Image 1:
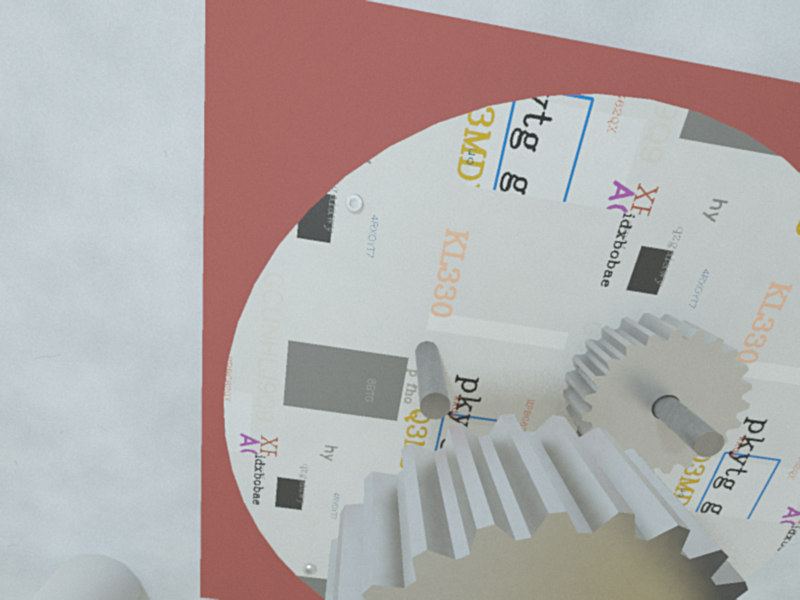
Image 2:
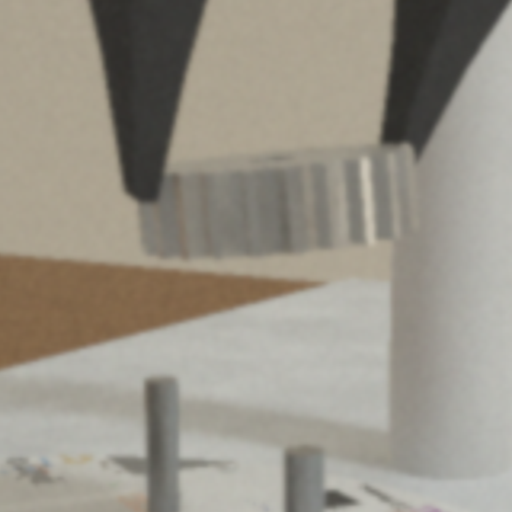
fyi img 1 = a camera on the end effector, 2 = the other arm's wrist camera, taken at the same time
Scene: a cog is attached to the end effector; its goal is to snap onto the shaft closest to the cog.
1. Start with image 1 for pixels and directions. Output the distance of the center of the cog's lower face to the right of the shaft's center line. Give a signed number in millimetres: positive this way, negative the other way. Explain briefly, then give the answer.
Leading end at (498, 552), shaft at (435, 406)
Gap along the axis ≈ 44.1 mm
Pushed straight on, it lands at (459, 402)
Its miss has a component of 24.4 px right
Scale that way ≈ 3.69 px/mm
Offset = 24.4 / 3.69 = 6.6 mm
Final answer: 6.6
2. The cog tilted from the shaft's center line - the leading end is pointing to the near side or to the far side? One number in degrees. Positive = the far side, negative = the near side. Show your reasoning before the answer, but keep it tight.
If it were straight, the cog would be seen about 51° from end-on
It's seen about 56° from end-on
Its tail end leans 56 - 51 = 5° to the far side, so its leading end points to the near side
Final answer: -5
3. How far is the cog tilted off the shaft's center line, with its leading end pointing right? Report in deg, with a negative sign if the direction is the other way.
-3
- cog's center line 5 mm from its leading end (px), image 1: (508, 583)
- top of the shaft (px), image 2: (304, 450)
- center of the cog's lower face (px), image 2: (280, 238)
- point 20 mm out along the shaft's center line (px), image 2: (304, 354)
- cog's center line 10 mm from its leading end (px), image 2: (276, 188)
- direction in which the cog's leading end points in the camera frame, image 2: [0.09, 0.98, 0.20]
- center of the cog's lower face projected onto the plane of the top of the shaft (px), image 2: (281, 456)
